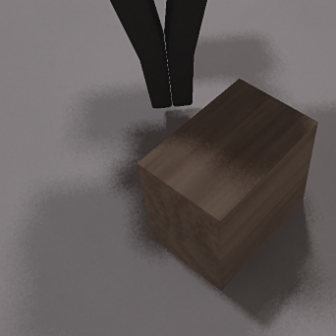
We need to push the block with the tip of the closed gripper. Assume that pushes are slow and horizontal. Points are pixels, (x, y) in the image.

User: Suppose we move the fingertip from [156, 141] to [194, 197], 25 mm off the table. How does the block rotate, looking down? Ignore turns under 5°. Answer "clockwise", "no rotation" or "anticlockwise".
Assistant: anticlockwise
